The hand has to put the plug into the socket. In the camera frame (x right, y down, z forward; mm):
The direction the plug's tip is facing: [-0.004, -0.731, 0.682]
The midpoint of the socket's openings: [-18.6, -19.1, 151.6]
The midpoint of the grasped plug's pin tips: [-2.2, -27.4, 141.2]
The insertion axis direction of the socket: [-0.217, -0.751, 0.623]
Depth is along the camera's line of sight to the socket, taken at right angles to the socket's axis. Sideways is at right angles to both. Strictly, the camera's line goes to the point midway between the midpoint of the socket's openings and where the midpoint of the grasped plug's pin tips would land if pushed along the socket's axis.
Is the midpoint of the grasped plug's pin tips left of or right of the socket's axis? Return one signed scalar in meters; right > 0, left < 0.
0.0177
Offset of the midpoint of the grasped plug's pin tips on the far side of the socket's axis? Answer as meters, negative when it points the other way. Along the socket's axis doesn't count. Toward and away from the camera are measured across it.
-0.0109
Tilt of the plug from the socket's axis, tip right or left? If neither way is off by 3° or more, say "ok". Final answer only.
right
